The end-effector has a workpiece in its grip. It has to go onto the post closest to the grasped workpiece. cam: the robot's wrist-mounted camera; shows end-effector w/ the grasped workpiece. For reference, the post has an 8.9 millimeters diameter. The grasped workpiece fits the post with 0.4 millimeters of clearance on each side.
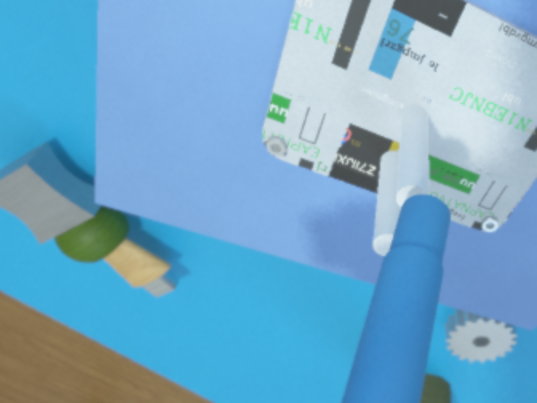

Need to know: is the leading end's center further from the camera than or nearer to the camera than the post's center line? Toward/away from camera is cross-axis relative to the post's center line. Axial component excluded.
Nearer
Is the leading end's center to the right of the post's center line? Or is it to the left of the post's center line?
Right
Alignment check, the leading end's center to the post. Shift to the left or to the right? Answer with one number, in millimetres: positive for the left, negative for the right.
4
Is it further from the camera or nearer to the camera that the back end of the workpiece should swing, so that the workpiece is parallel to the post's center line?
Nearer
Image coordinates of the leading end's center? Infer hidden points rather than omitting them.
(426, 213)
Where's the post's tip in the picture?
(412, 199)
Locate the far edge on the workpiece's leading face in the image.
(425, 232)
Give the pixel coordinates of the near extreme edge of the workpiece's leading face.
(426, 193)
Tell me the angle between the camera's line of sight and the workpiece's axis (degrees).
41.1
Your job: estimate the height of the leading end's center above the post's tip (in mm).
8
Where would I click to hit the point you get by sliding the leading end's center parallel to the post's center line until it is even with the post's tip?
(425, 194)
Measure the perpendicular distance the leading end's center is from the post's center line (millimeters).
4
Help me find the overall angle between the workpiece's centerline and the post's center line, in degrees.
9.0
